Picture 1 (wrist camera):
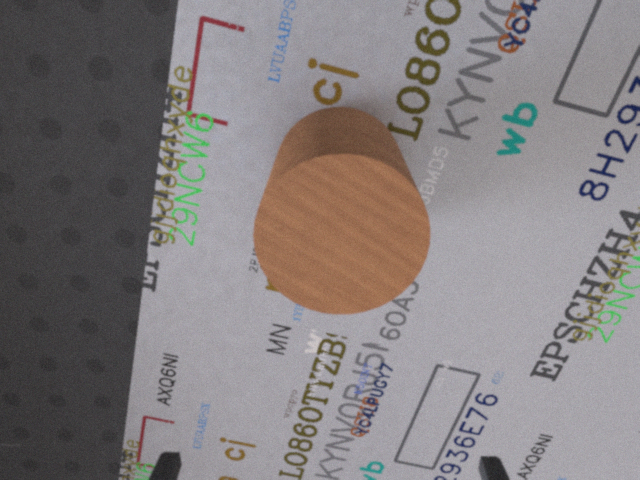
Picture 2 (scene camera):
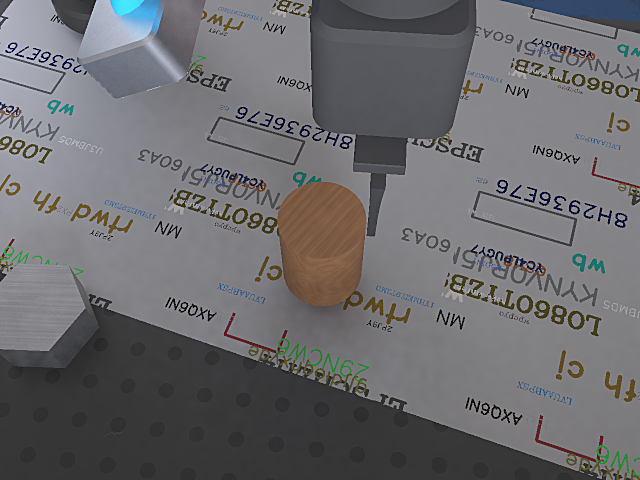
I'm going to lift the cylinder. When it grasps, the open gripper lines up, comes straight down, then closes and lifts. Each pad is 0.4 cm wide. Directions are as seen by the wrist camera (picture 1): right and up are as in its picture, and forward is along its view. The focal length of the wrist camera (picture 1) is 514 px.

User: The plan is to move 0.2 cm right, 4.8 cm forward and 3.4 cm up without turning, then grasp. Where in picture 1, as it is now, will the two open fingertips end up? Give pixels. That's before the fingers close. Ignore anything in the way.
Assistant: (230, 281) and (438, 283)

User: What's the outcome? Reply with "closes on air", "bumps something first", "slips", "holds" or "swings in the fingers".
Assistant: slips

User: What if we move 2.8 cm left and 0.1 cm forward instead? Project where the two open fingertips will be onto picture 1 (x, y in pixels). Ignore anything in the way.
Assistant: (56, 454) and (348, 458)

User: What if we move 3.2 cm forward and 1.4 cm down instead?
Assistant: (212, 459) and (443, 462)

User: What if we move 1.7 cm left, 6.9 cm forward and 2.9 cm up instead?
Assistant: (186, 291) and (368, 292)

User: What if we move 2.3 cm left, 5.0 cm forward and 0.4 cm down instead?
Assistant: (149, 403) and (354, 405)

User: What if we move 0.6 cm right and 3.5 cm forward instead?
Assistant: (236, 405) and (463, 408)
